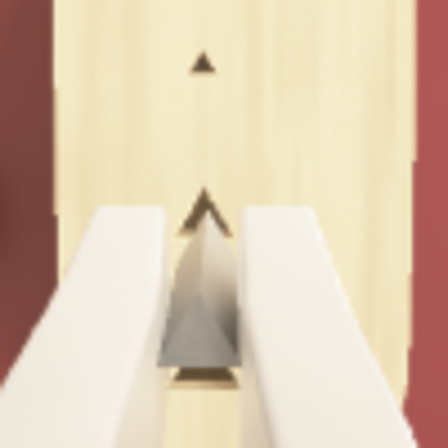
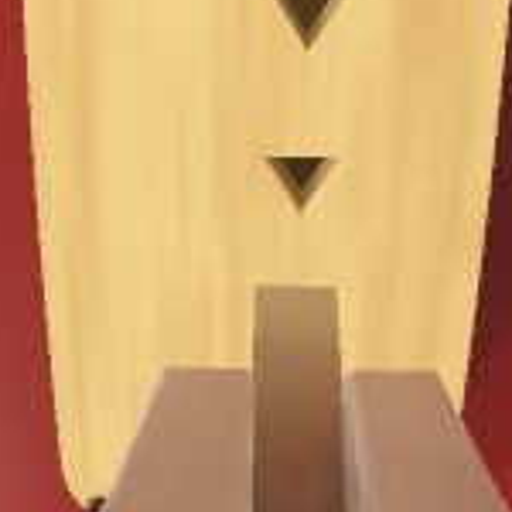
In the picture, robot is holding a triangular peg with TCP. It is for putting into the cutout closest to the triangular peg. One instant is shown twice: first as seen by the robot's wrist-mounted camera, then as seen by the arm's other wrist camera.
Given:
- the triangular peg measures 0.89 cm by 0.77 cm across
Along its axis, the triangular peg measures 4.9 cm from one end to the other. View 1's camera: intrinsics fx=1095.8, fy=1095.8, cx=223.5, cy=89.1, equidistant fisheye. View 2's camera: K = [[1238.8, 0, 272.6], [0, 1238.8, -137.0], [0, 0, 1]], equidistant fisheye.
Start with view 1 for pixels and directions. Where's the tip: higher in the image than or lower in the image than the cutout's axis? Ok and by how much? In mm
1 mm higher
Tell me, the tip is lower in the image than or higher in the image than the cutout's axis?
higher
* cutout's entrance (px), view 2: (303, 177)
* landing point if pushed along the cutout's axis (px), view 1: (210, 214)
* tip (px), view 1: (208, 245)
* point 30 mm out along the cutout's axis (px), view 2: (307, 319)
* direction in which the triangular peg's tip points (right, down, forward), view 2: [0.01, -0.29, 0.96]
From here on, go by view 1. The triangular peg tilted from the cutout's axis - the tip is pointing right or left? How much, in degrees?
0.0°
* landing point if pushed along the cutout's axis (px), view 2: (293, 184)
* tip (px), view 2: (295, 304)
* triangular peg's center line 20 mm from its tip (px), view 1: (205, 277)
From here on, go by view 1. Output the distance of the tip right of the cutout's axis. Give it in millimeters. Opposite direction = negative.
1
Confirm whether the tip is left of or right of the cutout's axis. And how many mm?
1 mm right
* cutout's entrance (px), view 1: (203, 220)
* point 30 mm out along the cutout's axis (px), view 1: (198, 258)
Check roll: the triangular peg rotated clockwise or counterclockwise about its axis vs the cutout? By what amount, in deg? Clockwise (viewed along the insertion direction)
0.0°
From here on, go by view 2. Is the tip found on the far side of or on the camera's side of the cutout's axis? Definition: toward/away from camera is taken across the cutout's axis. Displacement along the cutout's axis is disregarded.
far side
